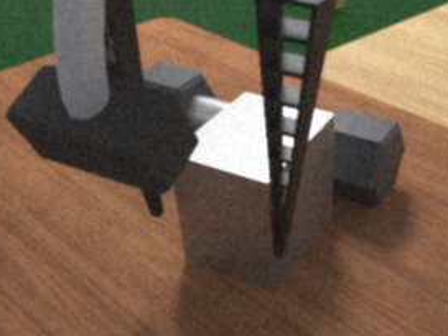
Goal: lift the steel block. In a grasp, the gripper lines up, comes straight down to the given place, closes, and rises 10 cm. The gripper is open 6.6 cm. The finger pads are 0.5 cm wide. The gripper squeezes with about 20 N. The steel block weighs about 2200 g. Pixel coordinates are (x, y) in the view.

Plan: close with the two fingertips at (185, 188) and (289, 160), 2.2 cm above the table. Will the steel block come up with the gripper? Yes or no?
No
